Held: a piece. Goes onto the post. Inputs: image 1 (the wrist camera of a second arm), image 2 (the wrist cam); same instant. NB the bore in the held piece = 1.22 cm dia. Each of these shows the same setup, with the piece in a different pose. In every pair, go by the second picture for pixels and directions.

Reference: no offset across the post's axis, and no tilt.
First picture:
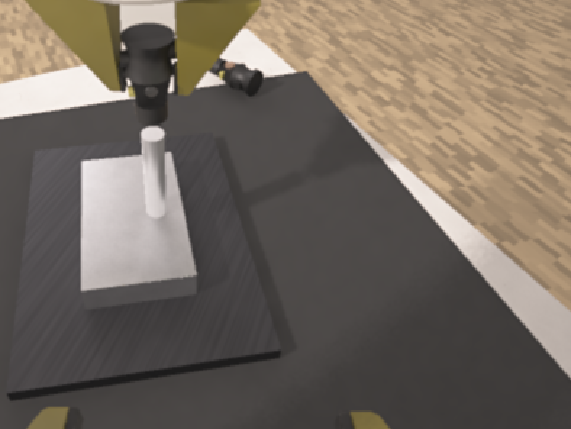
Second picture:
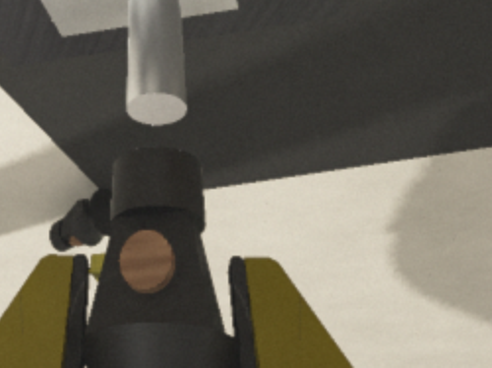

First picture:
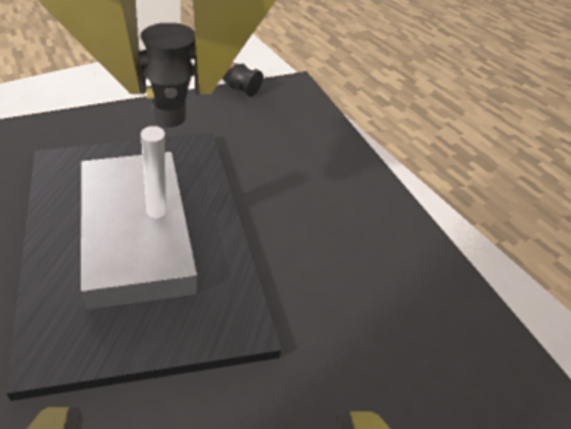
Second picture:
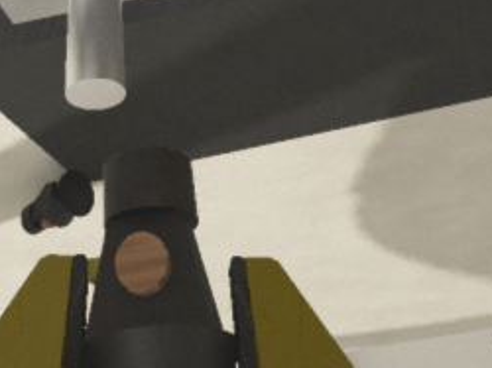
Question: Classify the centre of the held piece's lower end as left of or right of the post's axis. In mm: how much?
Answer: right, 8.9 mm
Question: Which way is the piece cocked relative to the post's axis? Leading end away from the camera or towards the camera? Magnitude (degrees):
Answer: away, 1°
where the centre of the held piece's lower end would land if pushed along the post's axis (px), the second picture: (142, 99)
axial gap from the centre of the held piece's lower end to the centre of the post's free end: 12.8 mm
